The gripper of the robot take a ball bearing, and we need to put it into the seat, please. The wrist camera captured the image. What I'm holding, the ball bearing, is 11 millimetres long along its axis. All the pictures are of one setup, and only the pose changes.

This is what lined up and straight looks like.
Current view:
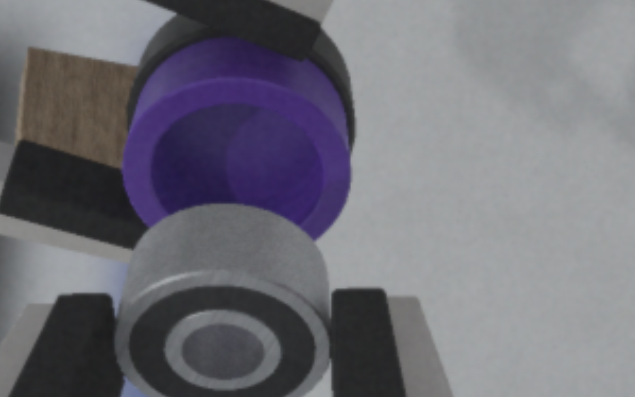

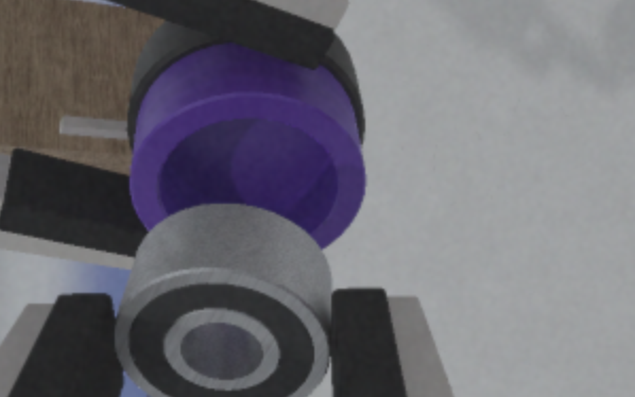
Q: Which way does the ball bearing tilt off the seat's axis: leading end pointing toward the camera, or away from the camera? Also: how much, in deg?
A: 6° away

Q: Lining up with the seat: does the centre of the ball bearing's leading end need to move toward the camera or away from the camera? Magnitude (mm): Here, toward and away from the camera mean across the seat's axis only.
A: 0.5 mm away

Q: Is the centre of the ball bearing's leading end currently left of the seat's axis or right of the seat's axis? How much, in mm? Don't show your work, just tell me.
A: 2.4 mm left
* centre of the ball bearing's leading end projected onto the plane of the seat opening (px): x=232, y=190
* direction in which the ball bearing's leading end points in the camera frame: [0.03, -0.62, 0.79]

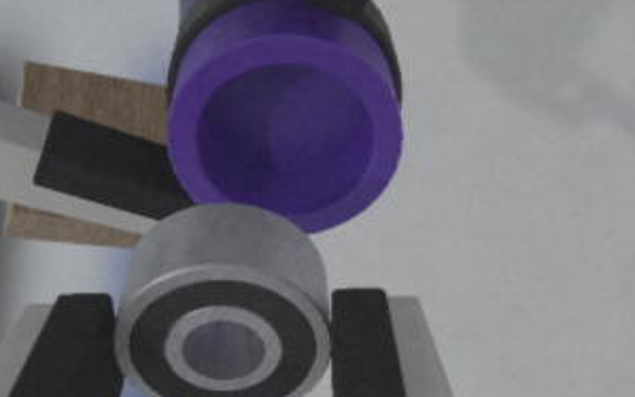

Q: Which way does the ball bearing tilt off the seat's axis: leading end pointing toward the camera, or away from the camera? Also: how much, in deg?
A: 2° away

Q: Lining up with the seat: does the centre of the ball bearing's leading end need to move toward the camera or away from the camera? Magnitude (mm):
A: 7.3 mm toward

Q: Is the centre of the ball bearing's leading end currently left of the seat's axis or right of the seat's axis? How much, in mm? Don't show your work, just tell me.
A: 6.9 mm left
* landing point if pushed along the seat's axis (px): x=235, y=187
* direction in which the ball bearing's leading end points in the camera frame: [-0.05, -0.59, 0.81]

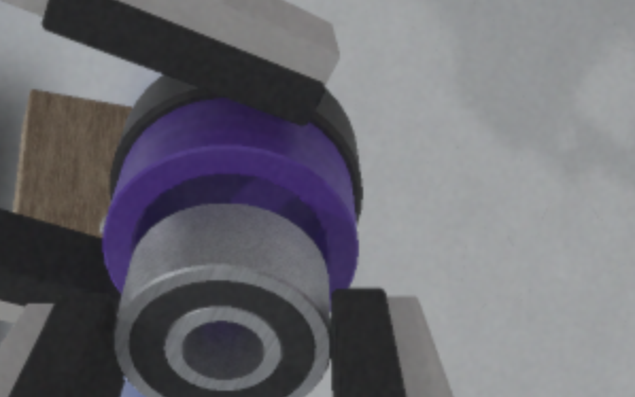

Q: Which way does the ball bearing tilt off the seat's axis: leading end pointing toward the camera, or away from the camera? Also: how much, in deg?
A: 0°

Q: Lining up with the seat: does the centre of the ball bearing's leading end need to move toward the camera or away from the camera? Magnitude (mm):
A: 0.0 mm

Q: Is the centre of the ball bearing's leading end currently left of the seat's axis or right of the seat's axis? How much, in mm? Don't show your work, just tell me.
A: 0.0 mm
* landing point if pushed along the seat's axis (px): x=232, y=257
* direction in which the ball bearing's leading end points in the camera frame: [-0.03, -0.59, 0.81]

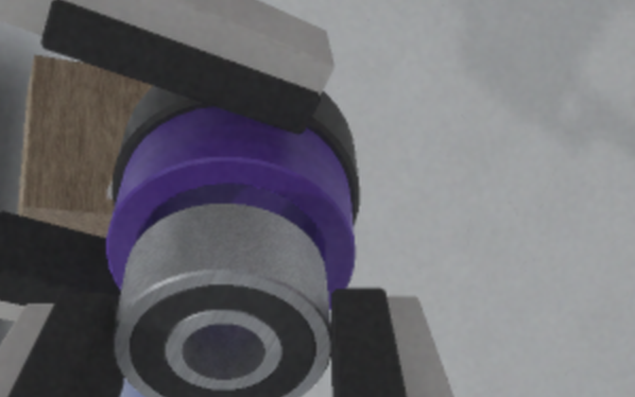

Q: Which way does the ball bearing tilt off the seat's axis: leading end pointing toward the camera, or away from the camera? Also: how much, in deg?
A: 0°

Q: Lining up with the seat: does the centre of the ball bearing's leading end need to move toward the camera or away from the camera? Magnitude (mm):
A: 3.0 mm away

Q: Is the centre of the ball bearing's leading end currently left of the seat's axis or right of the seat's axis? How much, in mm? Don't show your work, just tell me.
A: 0.4 mm left
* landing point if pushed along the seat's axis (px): x=230, y=244
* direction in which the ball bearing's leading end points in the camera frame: [-0.06, -0.63, 0.78]

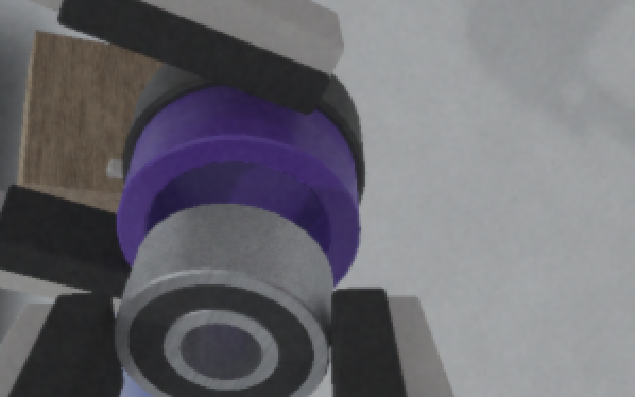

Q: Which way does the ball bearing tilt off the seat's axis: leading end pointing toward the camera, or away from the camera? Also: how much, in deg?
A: 1° away

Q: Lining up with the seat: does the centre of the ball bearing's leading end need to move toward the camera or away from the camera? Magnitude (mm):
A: 2.2 mm away

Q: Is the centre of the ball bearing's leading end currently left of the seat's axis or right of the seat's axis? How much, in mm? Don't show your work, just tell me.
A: 0.2 mm left
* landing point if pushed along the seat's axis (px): x=239, y=225
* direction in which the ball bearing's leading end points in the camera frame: [0.04, -0.63, 0.78]

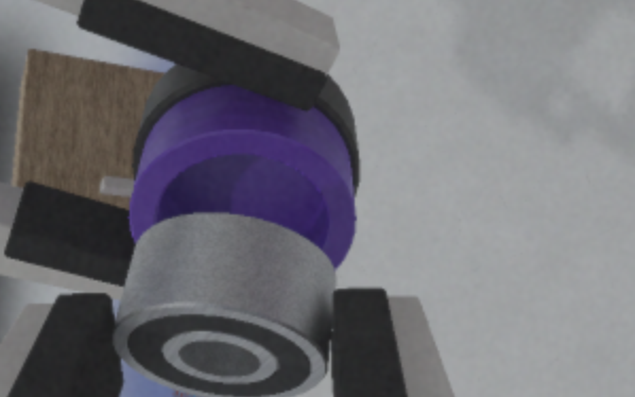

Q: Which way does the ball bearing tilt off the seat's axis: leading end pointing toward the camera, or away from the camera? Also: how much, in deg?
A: 17° toward

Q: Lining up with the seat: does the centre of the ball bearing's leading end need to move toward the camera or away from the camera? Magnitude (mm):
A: 8.0 mm away

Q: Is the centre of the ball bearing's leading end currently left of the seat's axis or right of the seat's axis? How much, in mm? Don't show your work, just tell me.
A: 0.6 mm left
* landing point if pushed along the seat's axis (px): x=242, y=182
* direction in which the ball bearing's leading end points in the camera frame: [0.10, -0.82, 0.57]

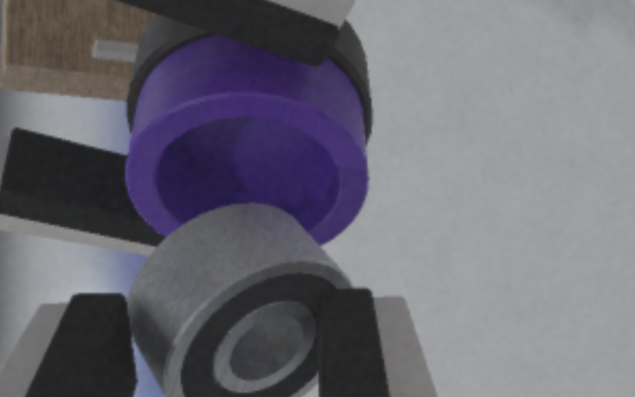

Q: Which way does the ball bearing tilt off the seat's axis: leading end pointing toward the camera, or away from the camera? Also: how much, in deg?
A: 14° away

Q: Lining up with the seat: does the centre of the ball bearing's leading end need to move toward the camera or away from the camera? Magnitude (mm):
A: 0.4 mm toward

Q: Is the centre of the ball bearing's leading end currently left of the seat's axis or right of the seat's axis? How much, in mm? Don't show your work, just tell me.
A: 2.5 mm left
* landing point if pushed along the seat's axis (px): x=229, y=189
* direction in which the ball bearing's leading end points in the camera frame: [-0.51, -0.54, 0.67]
